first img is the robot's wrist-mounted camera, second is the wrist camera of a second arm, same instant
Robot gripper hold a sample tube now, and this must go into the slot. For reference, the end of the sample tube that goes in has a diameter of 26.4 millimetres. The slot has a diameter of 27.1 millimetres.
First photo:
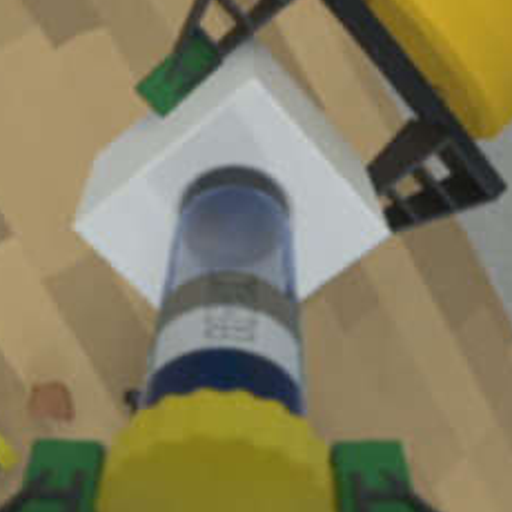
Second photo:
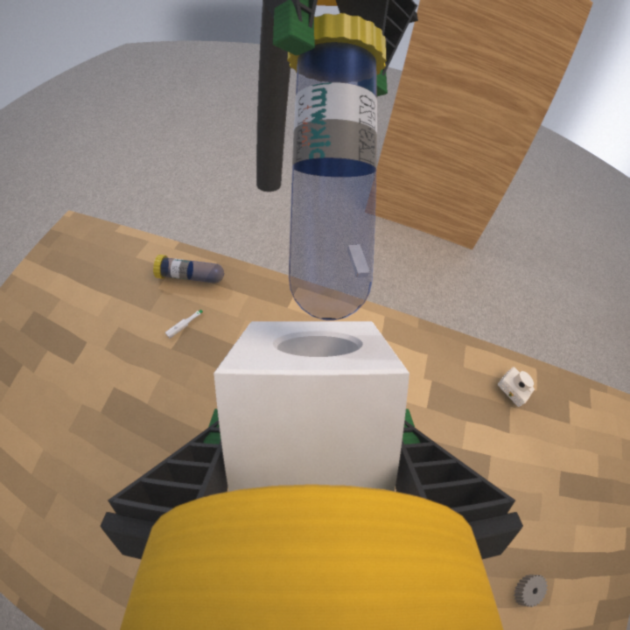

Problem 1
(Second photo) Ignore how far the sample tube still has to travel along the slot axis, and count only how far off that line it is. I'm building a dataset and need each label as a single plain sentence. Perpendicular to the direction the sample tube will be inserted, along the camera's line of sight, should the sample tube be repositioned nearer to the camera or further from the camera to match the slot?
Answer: It should be repositioned further from the camera.

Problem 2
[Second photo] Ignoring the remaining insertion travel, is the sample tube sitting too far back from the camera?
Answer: No.

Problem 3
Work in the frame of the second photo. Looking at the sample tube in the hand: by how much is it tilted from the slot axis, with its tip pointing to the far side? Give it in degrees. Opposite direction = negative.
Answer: -1

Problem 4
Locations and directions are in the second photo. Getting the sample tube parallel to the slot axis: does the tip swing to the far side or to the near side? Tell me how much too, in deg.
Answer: far side, 1 degree
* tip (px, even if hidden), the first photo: (234, 220)
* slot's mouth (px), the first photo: (234, 221)
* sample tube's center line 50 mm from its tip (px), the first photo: (227, 340)
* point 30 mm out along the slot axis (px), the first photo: (236, 284)
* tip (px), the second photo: (328, 319)
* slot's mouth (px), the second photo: (317, 342)
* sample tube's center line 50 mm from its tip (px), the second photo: (334, 162)
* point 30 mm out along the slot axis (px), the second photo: (318, 251)
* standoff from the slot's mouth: 8.6 mm
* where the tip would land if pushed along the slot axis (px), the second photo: (328, 344)
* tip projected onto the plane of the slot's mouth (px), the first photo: (233, 204)

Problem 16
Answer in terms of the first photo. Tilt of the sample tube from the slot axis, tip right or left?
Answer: right

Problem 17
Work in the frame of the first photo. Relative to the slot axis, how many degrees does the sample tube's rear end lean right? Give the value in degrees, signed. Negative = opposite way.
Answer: -2

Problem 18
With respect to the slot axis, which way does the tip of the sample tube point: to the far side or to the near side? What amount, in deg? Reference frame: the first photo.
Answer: far side, 1 degree
